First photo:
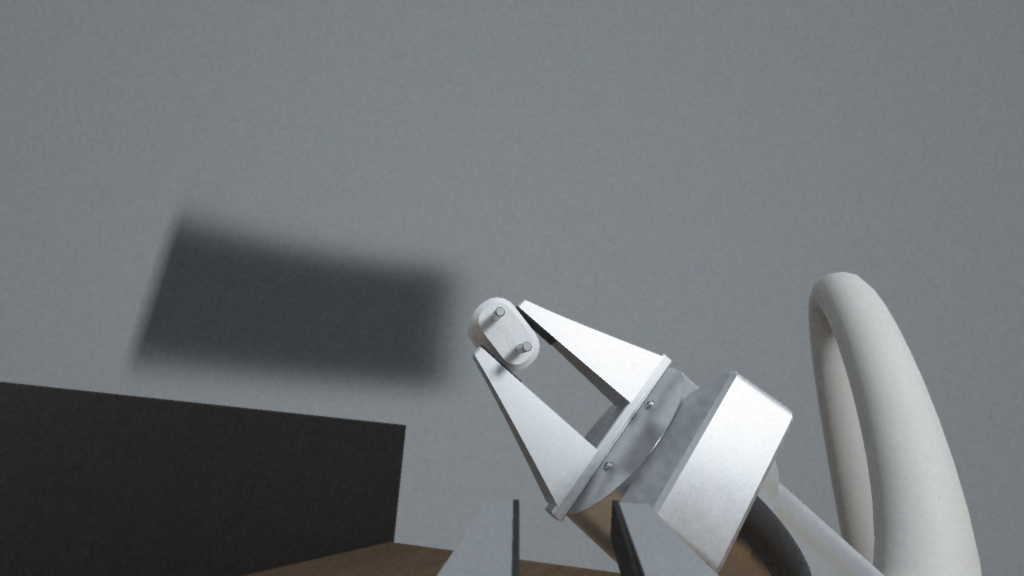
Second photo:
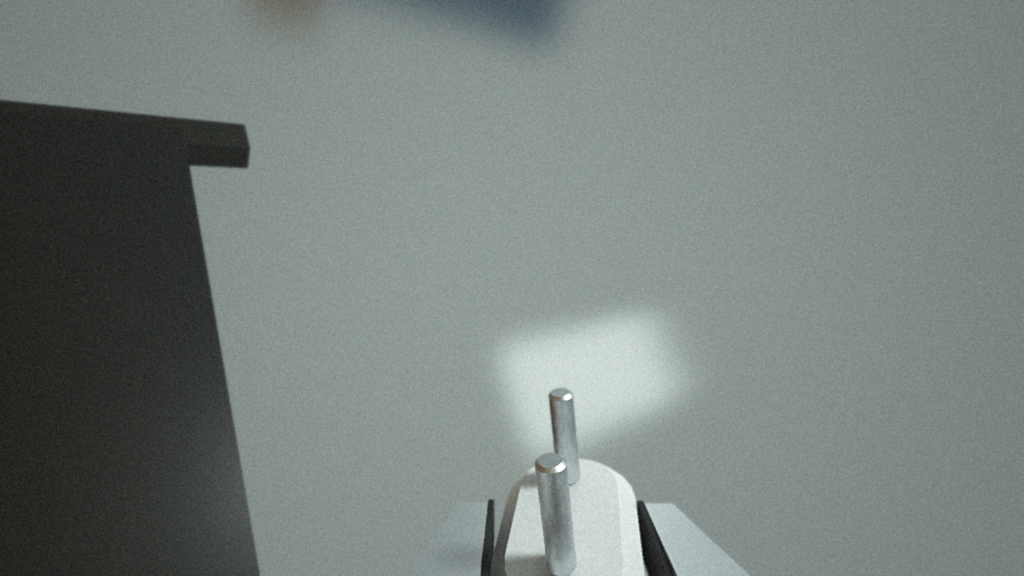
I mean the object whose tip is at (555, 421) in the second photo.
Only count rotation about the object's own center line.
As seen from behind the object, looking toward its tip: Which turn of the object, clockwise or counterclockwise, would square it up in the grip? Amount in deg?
clockwise, 9°

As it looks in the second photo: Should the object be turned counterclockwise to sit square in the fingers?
yes

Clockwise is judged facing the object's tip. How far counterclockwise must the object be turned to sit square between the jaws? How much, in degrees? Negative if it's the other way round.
9

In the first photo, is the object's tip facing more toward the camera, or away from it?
toward

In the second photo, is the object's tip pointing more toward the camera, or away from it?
toward
